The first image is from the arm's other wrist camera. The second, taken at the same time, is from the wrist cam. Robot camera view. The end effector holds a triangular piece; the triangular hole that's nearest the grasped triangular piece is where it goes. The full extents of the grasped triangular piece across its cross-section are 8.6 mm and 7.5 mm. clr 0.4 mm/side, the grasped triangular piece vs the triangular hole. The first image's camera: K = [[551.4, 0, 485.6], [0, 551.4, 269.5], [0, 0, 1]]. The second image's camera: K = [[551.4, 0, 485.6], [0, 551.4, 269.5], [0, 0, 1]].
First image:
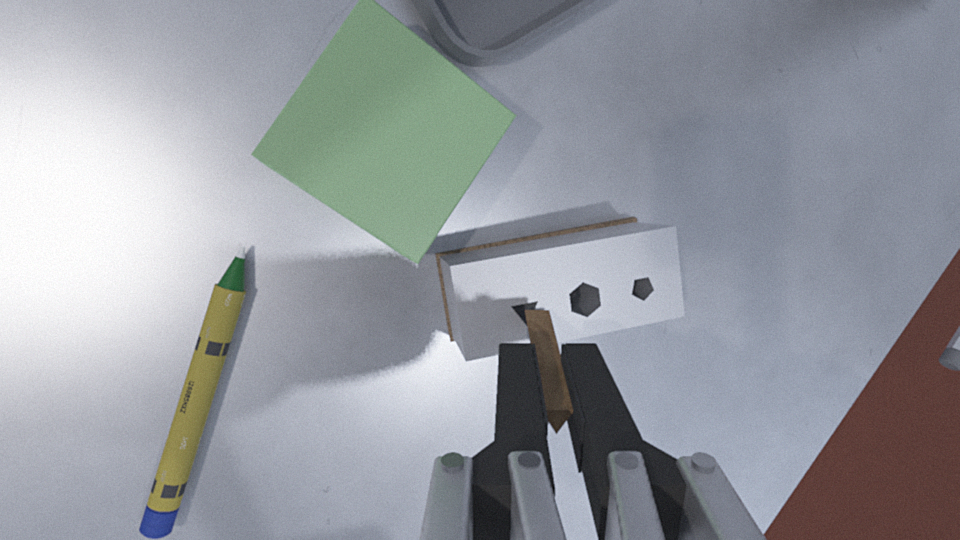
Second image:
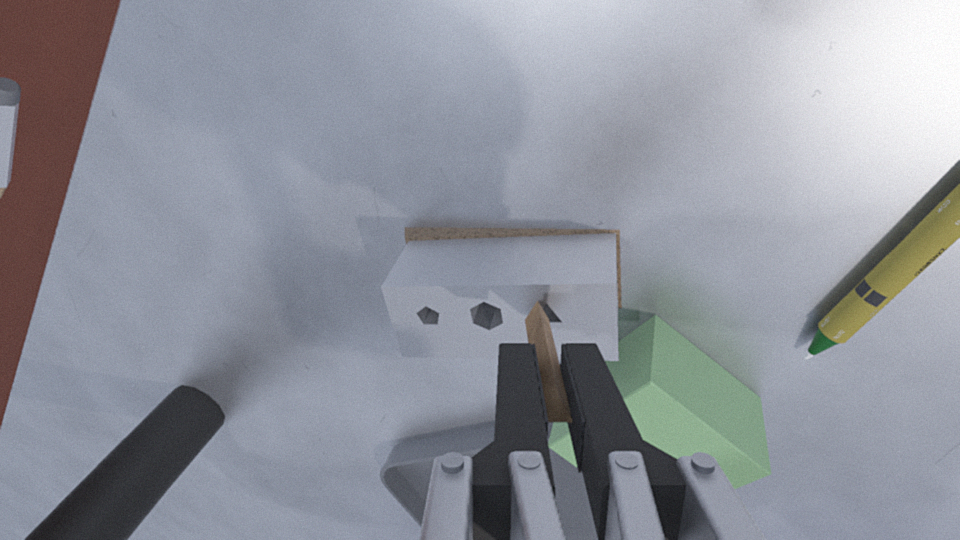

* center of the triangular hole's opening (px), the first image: (525, 311)
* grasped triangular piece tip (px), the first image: (536, 316)
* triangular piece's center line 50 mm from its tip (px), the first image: (553, 396)
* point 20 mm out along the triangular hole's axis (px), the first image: (542, 324)
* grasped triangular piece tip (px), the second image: (537, 313)
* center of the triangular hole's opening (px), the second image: (547, 316)
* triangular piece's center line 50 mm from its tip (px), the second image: (553, 393)
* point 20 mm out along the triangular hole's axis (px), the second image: (541, 353)
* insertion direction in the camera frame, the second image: [0.19, -0.55, 0.81]
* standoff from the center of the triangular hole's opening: 1 mm
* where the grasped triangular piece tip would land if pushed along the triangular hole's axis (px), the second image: (537, 311)
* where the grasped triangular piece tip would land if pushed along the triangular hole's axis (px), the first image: (535, 315)
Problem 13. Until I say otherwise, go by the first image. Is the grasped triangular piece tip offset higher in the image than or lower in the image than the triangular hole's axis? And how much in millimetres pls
lower, 2 mm
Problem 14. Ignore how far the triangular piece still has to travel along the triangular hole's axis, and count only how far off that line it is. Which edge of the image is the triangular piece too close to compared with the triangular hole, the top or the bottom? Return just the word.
bottom
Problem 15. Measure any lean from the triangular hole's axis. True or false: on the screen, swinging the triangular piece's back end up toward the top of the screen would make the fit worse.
False
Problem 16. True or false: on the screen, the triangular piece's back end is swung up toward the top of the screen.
False
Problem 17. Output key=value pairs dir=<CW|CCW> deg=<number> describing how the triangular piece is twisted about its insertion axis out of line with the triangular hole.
dir=CW deg=8
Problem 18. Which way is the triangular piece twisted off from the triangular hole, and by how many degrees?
Clockwise, 8°
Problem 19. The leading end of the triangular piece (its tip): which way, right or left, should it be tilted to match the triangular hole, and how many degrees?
Left, 11°
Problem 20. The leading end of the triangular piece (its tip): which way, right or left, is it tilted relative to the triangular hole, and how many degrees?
Right, 11°
